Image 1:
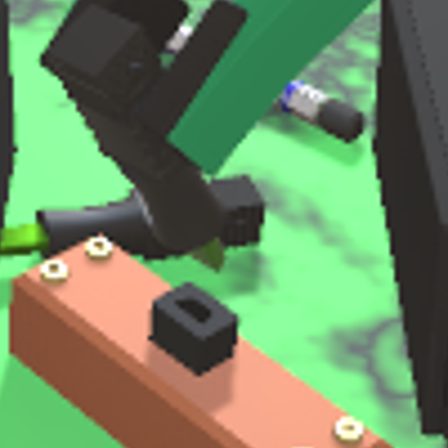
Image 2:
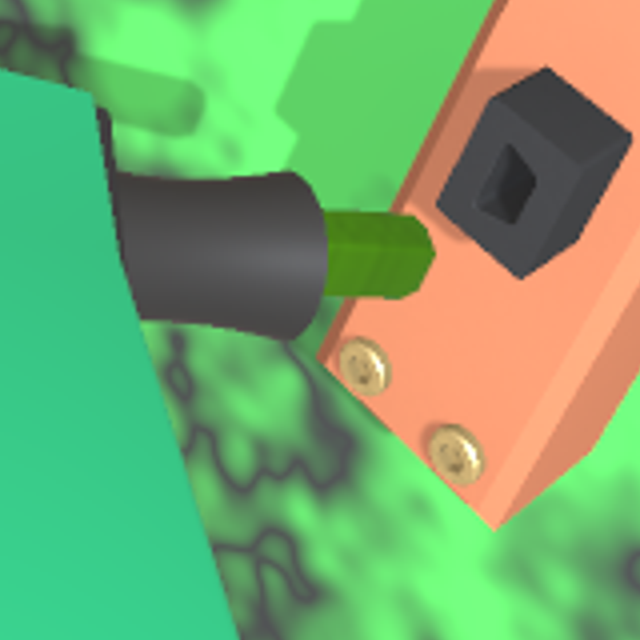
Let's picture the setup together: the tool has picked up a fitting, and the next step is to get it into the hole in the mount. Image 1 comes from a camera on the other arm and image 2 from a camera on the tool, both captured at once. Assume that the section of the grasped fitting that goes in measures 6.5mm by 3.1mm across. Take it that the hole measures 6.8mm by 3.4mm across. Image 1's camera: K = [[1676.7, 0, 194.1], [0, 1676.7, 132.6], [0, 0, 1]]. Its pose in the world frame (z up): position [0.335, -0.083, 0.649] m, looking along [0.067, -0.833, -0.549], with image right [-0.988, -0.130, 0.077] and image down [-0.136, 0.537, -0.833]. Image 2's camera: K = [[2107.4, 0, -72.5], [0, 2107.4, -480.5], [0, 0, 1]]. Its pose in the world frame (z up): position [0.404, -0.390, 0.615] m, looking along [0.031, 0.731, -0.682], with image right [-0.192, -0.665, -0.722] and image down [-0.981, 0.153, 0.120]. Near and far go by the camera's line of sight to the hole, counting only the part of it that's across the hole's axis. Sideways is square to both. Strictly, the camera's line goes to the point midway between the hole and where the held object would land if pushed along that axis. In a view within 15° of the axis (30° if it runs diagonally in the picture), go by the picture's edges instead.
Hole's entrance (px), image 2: (506, 188)
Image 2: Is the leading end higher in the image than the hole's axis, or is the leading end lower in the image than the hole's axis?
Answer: Lower
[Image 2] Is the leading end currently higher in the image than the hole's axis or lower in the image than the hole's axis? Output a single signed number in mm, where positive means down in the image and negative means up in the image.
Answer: 1
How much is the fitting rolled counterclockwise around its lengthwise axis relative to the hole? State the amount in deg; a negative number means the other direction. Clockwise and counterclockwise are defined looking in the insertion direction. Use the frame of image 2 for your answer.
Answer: 3.9
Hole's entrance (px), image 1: (195, 309)
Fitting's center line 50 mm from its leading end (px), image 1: (103, 59)
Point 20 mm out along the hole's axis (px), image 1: (205, 208)
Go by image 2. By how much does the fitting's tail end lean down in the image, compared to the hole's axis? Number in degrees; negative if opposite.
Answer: -26.7
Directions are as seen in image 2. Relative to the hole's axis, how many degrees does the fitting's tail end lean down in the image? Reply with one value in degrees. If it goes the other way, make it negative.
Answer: -26.7
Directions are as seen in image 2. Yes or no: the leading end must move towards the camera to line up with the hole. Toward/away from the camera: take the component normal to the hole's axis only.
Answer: Yes
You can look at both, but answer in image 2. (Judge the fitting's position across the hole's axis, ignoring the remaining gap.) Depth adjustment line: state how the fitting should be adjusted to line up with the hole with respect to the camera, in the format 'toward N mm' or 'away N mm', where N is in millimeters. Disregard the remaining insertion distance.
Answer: toward 2 mm
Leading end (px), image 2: (419, 261)
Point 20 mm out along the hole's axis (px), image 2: (356, 283)
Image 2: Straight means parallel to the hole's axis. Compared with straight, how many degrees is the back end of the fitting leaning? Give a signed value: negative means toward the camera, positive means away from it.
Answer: +8.6°
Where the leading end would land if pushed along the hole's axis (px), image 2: (499, 210)
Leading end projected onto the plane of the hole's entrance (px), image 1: (206, 315)
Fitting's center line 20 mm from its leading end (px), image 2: (182, 250)
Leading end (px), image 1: (211, 260)
